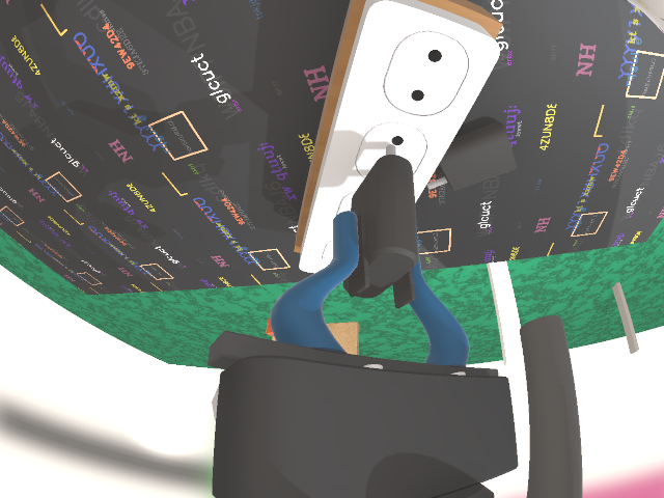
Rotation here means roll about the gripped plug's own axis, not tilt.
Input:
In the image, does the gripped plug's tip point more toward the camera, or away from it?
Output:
away
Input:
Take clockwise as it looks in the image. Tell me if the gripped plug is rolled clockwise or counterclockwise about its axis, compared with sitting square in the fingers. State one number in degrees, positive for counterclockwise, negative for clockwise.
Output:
10
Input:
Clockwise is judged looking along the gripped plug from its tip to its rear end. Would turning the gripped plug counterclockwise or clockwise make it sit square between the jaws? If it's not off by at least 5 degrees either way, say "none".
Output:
counterclockwise
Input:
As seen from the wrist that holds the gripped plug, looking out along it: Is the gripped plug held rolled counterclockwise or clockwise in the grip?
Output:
counterclockwise
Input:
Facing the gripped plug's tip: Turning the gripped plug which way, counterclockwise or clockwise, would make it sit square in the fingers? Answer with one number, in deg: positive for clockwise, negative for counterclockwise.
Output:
-10
